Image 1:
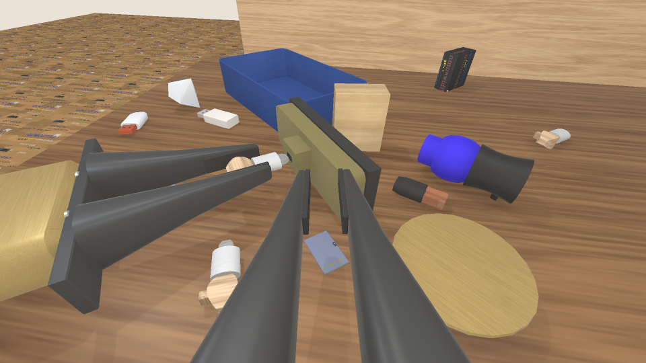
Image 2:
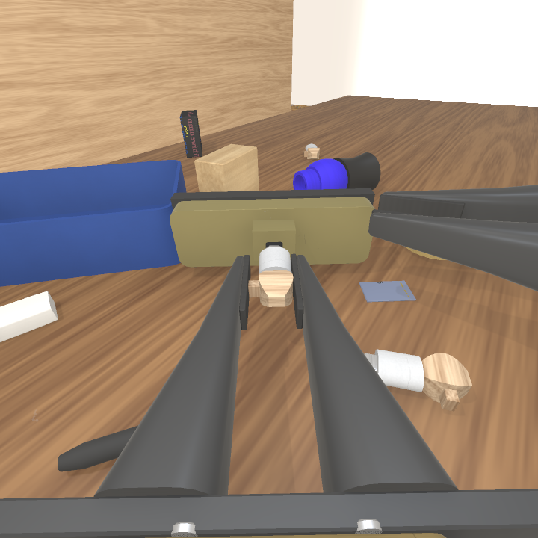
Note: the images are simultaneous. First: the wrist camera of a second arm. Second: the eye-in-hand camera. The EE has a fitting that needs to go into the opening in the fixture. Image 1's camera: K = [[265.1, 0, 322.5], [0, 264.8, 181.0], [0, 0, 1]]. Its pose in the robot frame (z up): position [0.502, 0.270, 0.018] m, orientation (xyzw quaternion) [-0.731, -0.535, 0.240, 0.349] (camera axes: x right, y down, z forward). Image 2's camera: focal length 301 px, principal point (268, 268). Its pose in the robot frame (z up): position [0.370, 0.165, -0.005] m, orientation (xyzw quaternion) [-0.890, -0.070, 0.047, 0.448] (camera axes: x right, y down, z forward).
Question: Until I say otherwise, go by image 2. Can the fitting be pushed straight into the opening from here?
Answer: Yes. It's lined up and straight, so slide it straight in.

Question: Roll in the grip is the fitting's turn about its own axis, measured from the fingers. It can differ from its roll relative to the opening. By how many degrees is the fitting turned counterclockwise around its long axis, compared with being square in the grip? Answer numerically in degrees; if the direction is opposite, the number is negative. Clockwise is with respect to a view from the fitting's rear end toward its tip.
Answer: 0
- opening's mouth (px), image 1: (289, 157)
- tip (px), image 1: (287, 157)
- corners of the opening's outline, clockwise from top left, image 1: (286, 151), (291, 157), (292, 163), (287, 156)
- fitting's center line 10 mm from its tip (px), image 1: (273, 161)
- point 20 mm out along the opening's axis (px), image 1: (262, 164)
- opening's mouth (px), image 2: (274, 246)
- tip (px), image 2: (274, 247)
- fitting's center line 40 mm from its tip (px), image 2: (276, 299)
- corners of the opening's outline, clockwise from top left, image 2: (265, 242), (282, 242), (282, 249), (266, 250)
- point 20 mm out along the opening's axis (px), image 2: (275, 268)
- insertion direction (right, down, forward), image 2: [-0.01, -0.59, 0.80]
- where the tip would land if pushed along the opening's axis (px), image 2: (274, 246)
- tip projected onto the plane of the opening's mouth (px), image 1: (289, 157)
